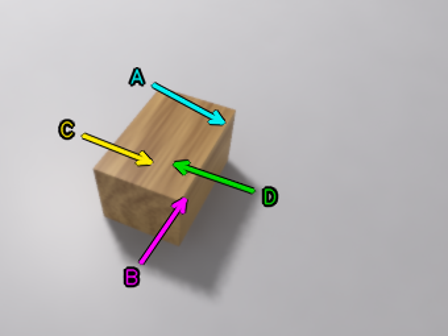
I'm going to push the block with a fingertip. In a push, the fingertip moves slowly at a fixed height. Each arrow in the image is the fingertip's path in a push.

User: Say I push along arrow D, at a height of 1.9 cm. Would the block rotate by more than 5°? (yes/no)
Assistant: no
